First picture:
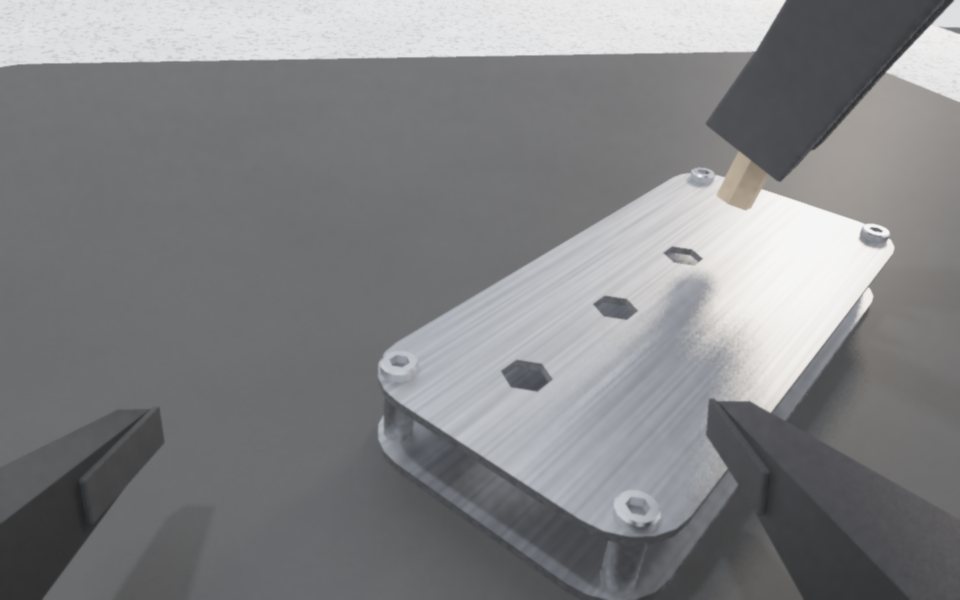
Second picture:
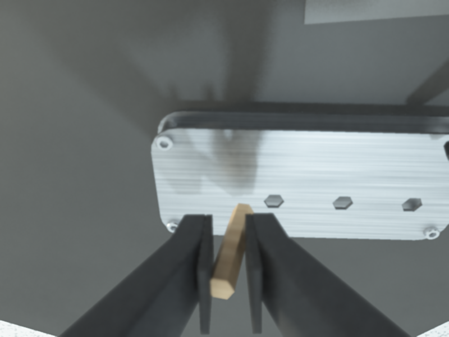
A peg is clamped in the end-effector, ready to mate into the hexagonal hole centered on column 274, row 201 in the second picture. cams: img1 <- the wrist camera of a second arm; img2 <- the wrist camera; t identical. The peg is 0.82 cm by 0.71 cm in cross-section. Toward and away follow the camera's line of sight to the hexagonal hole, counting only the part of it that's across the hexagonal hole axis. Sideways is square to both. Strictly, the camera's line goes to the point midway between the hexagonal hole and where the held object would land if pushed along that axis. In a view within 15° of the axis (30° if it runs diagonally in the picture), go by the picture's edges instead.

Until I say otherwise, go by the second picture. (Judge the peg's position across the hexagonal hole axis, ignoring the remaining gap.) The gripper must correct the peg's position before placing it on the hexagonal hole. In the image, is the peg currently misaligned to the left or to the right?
To the left
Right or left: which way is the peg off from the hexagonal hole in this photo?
It's off to the left.
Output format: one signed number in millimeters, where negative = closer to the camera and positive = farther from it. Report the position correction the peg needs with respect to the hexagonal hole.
5
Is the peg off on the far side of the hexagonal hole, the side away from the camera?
No
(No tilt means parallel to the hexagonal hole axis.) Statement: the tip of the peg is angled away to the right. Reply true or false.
true
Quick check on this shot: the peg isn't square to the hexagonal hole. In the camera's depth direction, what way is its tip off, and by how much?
Away from the camera, 10°
